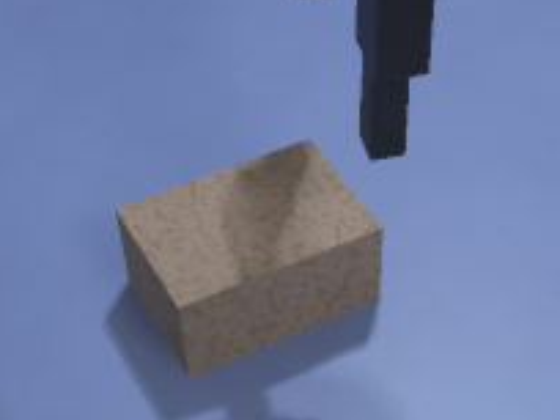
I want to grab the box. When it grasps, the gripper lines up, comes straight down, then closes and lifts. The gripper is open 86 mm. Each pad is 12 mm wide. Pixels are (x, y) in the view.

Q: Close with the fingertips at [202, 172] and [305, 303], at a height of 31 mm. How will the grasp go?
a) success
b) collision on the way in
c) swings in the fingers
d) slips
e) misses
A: a
